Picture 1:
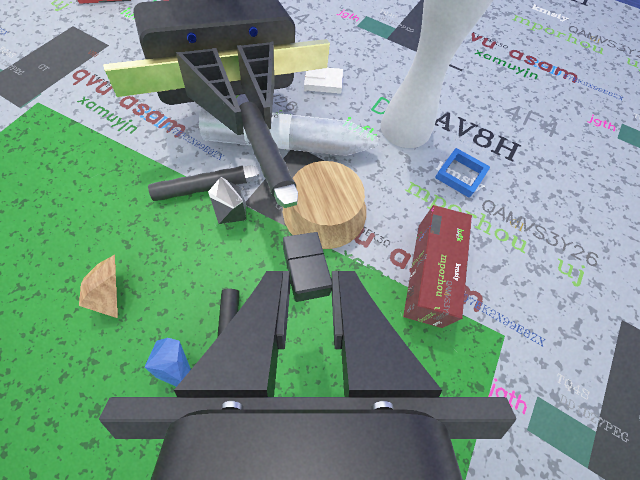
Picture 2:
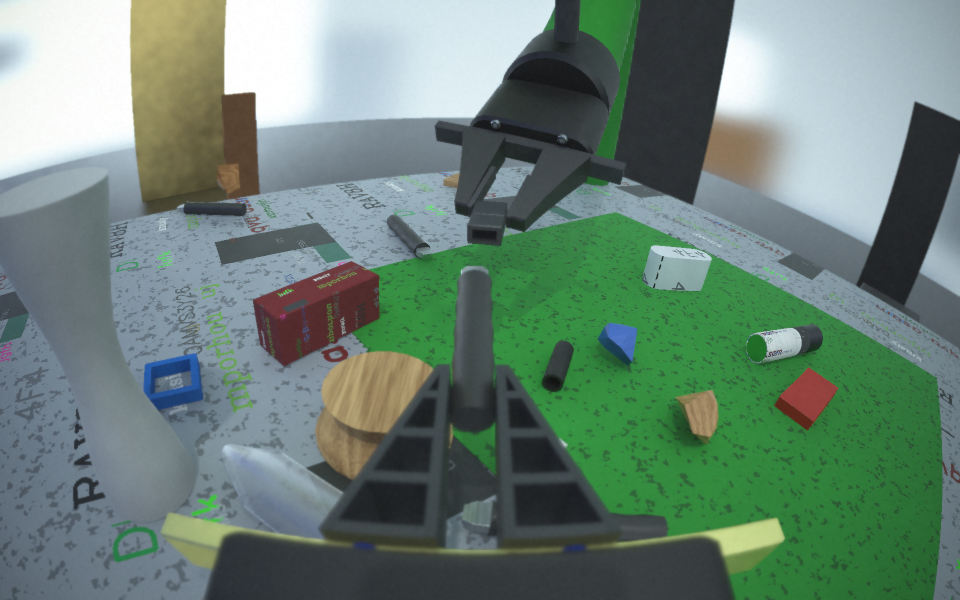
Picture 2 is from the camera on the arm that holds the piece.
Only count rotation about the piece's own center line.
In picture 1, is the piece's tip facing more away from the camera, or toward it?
toward
